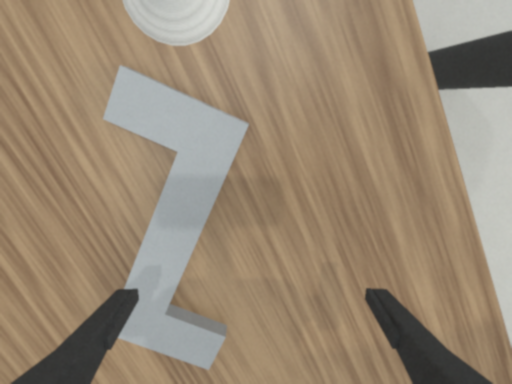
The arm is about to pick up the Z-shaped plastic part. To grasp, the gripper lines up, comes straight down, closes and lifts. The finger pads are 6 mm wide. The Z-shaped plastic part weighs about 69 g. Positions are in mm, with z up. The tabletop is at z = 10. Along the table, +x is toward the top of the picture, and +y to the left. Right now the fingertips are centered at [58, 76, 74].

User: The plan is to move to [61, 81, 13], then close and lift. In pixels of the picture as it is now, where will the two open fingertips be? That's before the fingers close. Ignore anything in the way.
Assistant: [164, 229] and [323, 229]

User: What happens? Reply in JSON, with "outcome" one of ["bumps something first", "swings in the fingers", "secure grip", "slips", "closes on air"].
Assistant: {"outcome": "bumps something first"}
